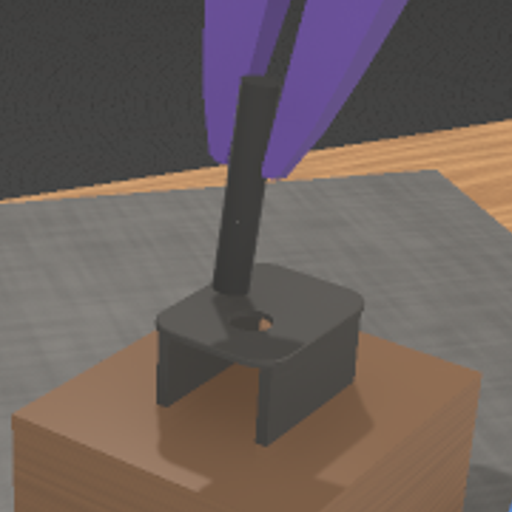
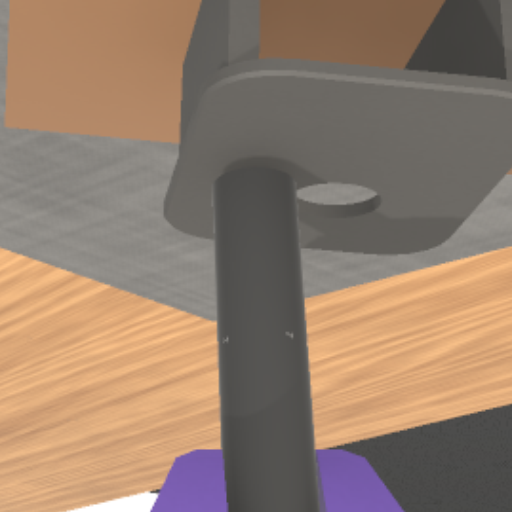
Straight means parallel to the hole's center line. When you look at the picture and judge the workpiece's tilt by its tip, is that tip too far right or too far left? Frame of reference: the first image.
The tip is too far left.
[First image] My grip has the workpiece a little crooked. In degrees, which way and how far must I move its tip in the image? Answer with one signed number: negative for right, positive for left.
-5°
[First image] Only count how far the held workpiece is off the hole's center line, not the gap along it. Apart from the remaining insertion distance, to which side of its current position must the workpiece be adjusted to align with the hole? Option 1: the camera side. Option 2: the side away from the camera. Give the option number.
1
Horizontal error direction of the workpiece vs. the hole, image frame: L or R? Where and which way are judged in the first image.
L
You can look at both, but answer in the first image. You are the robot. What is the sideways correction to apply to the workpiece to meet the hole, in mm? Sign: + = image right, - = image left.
+5 mm
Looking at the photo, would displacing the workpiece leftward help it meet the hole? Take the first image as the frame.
No
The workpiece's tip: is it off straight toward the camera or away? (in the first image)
Toward, by 3°.
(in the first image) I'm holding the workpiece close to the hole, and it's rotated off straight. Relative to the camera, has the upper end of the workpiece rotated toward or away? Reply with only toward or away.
away
